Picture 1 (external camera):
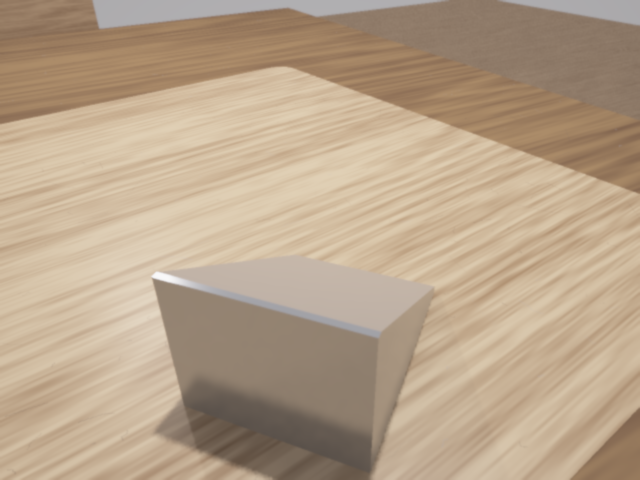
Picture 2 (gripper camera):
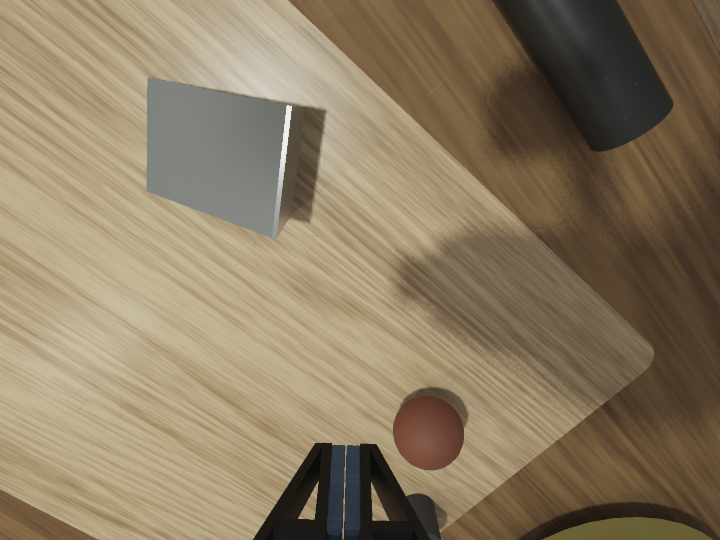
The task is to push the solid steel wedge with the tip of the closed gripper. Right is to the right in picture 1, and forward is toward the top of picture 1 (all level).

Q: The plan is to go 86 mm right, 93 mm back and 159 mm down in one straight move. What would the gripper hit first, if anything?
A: The plastic rod
